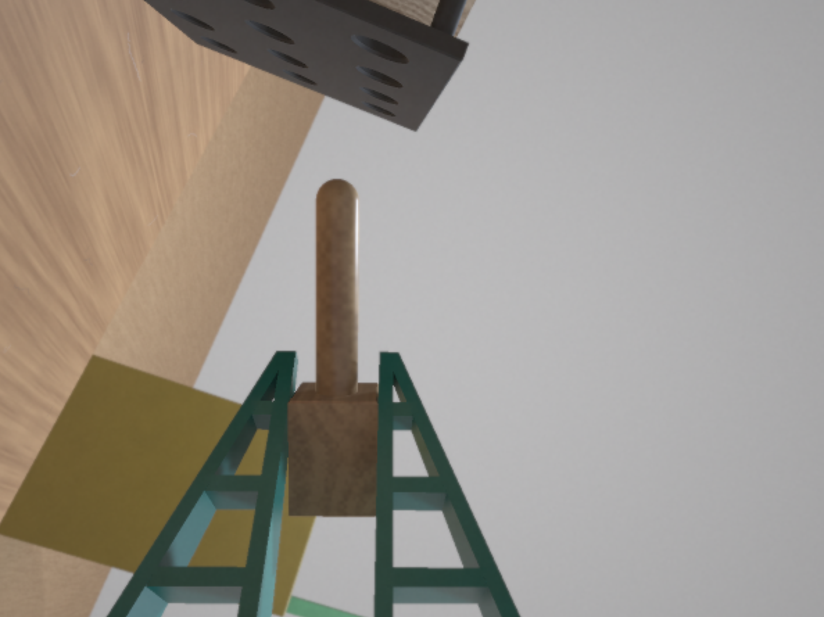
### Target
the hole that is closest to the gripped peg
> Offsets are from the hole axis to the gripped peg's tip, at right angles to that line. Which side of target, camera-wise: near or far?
Far.

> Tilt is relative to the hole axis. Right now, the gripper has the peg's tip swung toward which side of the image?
Left

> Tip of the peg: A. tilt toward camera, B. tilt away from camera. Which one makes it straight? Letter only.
A

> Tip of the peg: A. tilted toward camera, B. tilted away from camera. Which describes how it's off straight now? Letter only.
B

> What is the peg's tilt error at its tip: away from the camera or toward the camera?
The tip is off by 8° away from the camera.
